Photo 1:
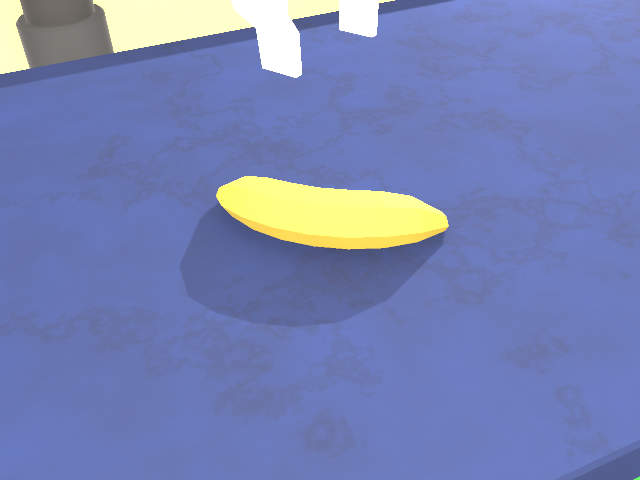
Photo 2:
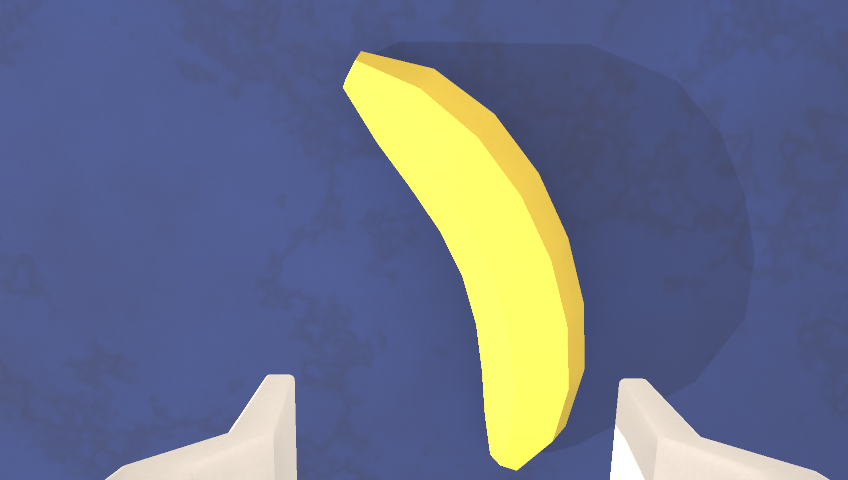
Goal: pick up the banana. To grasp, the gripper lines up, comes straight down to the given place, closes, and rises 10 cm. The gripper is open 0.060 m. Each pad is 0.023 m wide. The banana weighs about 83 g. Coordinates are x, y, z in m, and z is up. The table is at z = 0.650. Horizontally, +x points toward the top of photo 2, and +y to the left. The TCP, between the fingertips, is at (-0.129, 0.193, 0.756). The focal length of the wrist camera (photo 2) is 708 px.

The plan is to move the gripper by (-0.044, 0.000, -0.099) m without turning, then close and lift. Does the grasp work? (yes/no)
no

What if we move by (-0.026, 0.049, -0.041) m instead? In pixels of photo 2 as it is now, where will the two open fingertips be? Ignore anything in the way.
(131, 447) and (370, 449)

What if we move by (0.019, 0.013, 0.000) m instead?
(219, 338) and (550, 342)

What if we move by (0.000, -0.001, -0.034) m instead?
(324, 360) and (580, 363)

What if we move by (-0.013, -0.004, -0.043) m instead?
(339, 393) and (577, 396)

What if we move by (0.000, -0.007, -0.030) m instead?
(347, 366) and (608, 369)
